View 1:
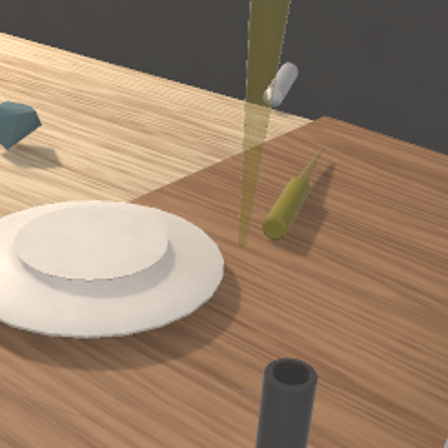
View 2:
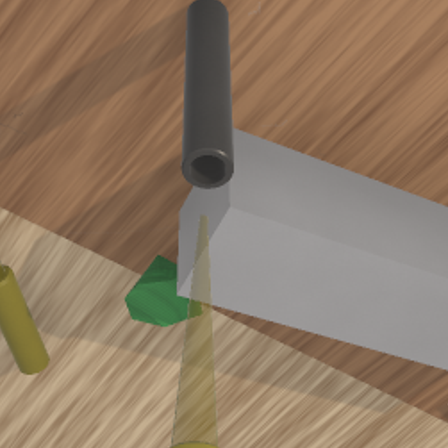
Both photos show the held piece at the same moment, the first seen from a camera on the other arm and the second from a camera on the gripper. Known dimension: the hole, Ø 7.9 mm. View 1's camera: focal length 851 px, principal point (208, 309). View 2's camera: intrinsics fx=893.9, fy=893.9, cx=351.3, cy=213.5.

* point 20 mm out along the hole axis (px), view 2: (207, 234)
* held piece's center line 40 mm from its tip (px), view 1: (266, 28)
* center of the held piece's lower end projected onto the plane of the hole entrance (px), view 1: (231, 370)
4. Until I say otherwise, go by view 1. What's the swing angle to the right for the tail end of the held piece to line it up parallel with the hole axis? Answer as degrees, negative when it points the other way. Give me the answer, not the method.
-1.4
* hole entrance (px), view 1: (290, 373)
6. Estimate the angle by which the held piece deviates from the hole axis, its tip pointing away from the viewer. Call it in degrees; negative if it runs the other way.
1.3
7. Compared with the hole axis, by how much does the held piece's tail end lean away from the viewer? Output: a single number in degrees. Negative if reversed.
-1.3
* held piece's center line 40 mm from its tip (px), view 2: (196, 404)
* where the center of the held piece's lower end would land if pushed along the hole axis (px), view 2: (204, 123)
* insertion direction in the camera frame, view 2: [-0.12, -0.66, 0.74]
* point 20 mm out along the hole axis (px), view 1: (302, 289)
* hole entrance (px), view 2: (207, 170)
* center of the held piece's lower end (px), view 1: (242, 246)
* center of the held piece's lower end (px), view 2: (203, 217)
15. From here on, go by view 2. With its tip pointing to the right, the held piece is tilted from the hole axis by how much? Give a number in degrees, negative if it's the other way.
1.4
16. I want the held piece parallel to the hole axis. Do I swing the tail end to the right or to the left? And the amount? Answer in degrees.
right, 1.4°
